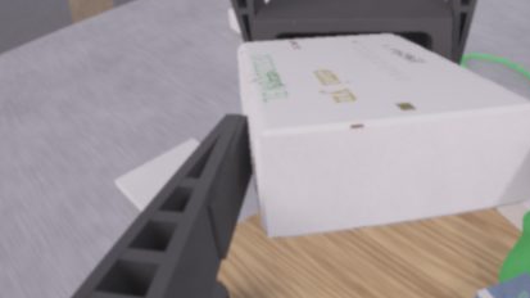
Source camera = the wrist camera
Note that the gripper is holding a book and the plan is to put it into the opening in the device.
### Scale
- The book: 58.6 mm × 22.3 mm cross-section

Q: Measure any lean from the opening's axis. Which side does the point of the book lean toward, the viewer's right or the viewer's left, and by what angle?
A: The viewer's left, 14°
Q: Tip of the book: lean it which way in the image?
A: Right
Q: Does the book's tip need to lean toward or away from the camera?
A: It needs to lean toward the camera.
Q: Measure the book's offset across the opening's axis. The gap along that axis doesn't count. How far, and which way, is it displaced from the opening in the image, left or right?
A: 11.6 mm left
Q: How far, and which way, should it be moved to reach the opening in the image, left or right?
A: 11.6 mm right
